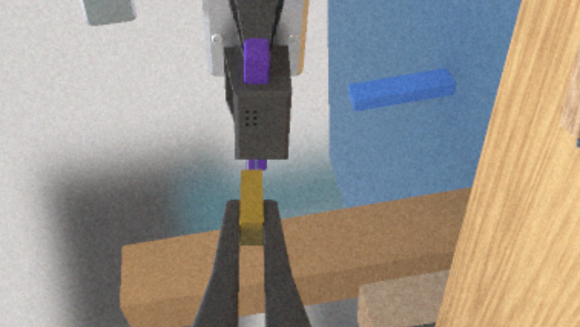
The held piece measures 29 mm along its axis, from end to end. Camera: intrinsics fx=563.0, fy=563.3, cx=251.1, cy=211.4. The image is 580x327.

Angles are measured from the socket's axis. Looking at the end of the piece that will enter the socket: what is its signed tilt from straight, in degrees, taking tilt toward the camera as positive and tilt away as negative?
-5°
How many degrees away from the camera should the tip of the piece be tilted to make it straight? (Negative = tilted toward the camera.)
-5°
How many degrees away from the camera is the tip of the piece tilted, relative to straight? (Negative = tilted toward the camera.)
5°
